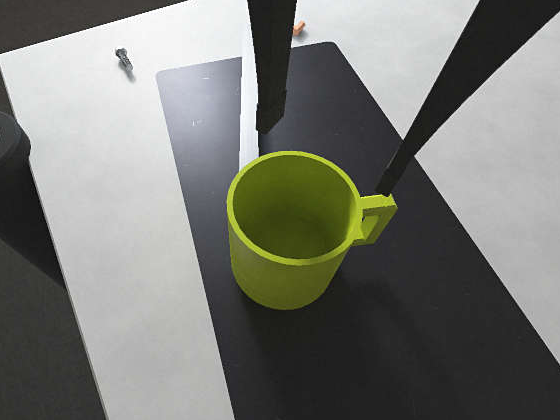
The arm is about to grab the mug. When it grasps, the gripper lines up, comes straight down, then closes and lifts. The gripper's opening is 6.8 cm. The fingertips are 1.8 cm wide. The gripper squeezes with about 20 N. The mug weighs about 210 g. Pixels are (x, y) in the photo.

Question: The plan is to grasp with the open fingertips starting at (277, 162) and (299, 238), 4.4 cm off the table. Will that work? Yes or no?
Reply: Yes
